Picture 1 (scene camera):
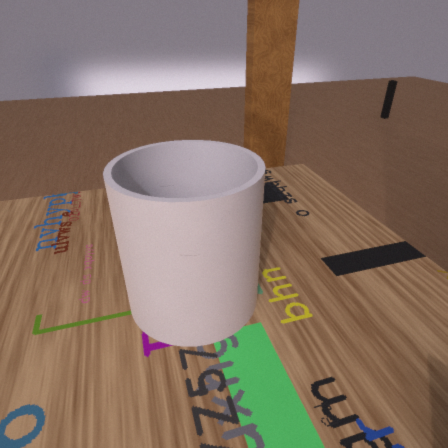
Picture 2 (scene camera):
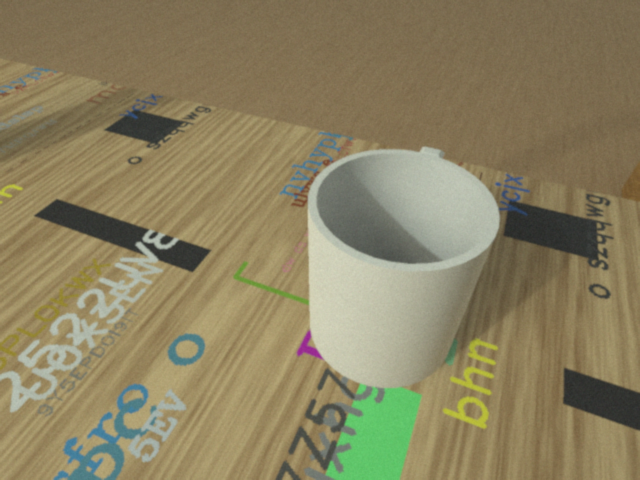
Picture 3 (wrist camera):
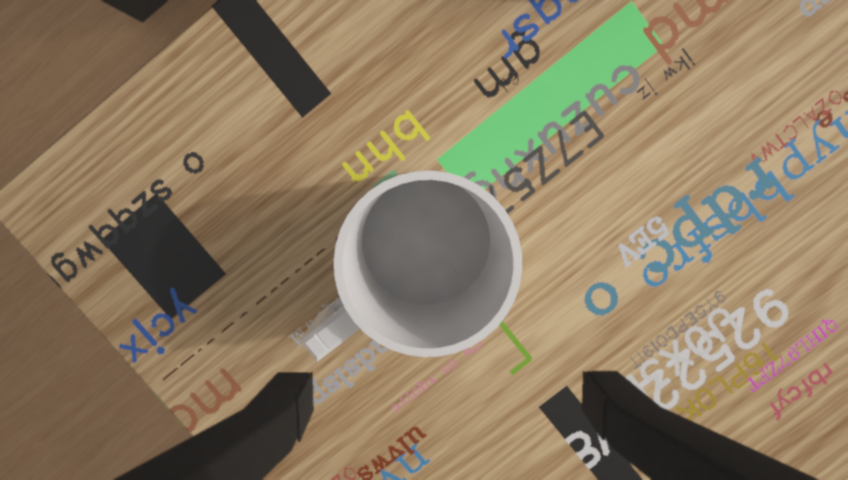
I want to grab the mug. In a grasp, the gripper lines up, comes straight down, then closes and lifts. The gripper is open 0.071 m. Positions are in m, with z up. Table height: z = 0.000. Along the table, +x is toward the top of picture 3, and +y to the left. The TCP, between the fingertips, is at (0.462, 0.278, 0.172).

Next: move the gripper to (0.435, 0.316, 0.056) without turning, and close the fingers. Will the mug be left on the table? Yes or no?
Yes

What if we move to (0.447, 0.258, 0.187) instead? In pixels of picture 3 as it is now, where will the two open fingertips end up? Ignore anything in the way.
(384, 474) and (676, 473)

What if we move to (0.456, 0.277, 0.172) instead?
(316, 414) and (583, 413)
